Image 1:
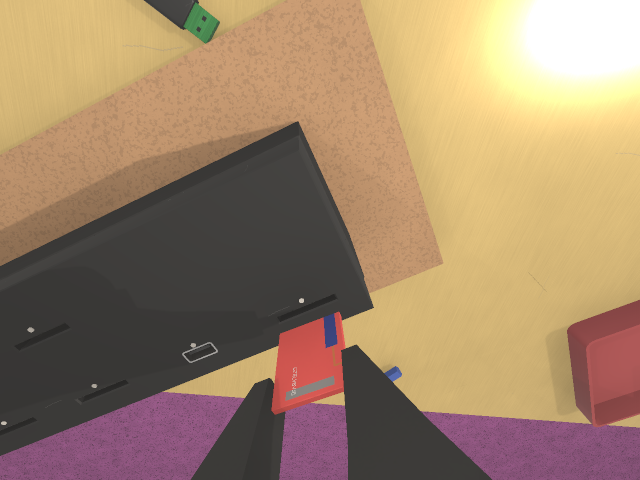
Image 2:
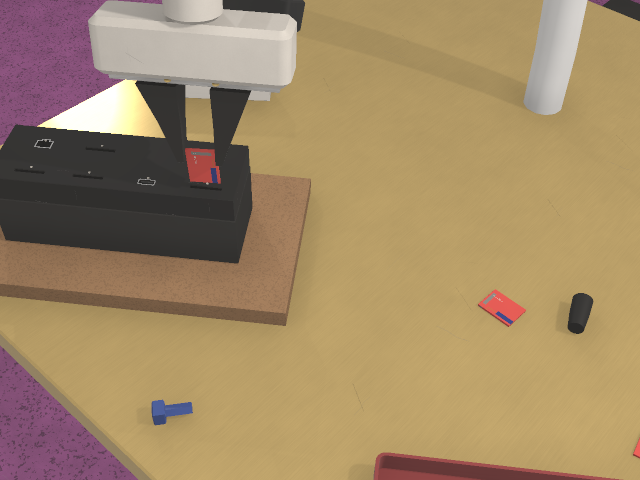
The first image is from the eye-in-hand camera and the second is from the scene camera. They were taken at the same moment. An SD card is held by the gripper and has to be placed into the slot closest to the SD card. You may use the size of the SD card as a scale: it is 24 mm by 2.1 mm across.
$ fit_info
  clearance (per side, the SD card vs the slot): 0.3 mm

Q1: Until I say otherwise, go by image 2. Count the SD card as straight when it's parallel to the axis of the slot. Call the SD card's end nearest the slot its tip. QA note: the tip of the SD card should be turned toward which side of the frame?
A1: Left

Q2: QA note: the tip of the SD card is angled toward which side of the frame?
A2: Right

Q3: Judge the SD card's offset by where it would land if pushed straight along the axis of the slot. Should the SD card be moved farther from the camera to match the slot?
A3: Yes
